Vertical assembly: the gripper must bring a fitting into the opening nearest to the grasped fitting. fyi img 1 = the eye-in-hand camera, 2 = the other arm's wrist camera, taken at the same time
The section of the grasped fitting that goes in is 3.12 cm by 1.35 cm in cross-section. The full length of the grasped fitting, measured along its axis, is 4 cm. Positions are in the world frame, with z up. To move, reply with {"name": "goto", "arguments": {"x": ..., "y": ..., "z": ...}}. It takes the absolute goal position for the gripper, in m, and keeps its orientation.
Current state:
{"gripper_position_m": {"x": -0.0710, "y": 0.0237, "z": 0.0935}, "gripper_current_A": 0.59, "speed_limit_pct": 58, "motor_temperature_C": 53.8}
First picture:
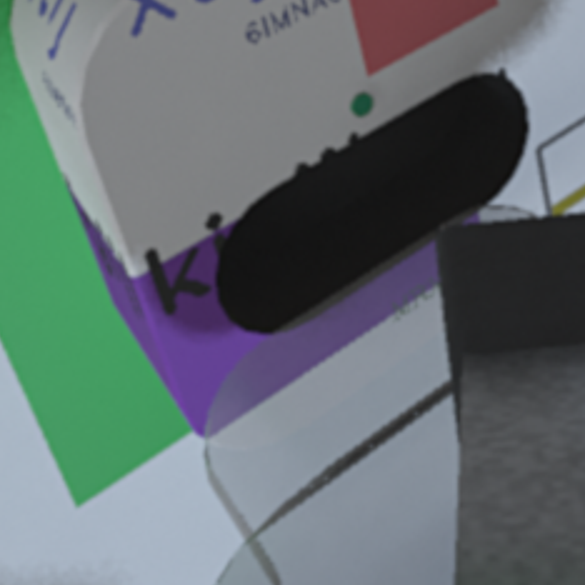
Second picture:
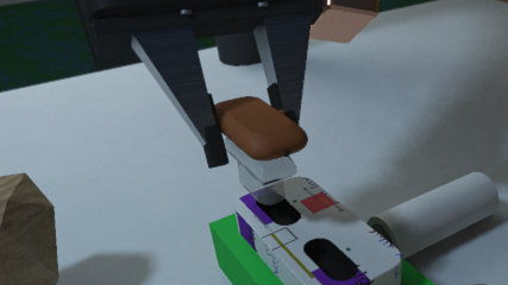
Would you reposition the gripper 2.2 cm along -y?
{"name": "goto", "arguments": {"x": -0.0710, "y": 0.0017, "z": 0.0935}}

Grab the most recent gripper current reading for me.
0.59 A
